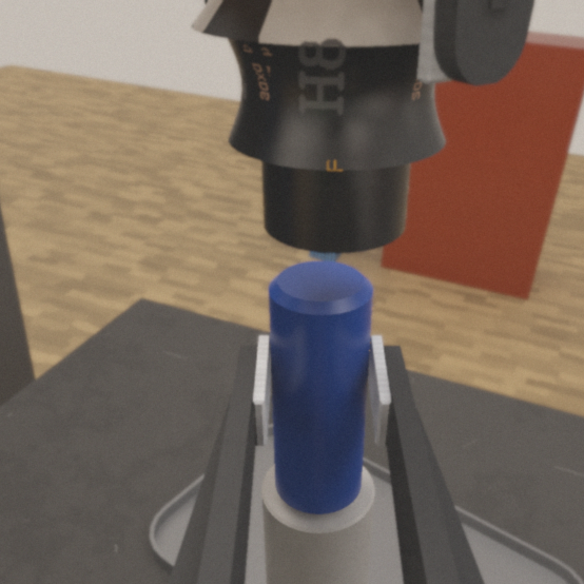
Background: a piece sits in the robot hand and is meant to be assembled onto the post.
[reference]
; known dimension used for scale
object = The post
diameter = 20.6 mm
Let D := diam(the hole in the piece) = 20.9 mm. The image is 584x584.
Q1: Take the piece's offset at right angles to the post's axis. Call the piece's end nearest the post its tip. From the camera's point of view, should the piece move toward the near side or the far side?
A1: Toward the far side.
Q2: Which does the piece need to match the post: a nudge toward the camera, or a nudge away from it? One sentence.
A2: It needs a nudge away from the camera.
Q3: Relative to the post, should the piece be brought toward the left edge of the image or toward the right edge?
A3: It should be brought toward the left edge.
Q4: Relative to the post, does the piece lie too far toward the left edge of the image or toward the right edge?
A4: It lies too far toward the right edge.
